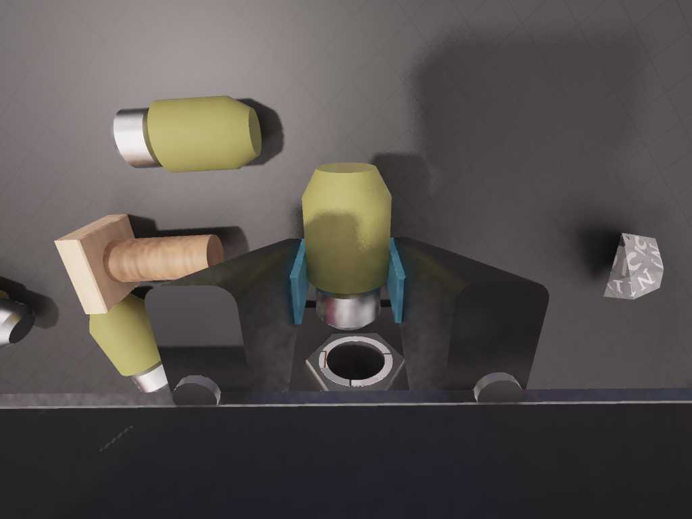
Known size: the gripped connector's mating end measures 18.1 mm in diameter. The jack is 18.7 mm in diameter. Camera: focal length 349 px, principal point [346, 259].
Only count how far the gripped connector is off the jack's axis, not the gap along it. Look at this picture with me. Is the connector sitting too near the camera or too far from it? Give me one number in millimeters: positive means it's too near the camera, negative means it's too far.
+4.0 mm
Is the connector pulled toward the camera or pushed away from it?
pulled
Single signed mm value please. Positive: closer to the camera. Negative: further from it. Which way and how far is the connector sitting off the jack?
4.0
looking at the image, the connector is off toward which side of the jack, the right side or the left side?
the left side
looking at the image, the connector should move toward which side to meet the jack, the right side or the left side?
the right side
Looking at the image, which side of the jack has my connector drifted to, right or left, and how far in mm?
Left, 2.0 mm
